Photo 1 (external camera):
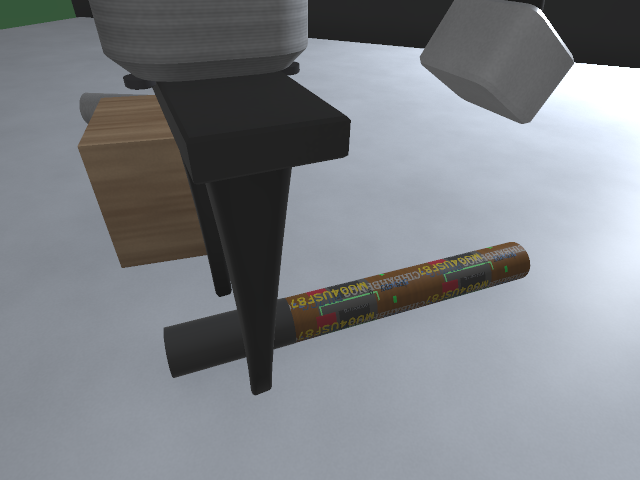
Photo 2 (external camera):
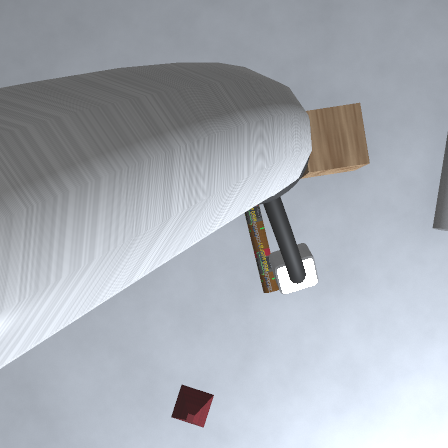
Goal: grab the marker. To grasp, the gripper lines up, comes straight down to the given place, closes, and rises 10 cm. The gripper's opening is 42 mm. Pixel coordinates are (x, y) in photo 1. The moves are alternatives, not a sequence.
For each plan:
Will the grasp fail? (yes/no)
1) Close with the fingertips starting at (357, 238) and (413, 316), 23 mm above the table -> yes
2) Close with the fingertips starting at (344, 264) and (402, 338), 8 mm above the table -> no
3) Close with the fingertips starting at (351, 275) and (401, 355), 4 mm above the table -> no
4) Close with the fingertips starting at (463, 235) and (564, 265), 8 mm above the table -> yes
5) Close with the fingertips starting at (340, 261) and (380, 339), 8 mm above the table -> no
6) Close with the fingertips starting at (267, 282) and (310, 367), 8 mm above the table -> no
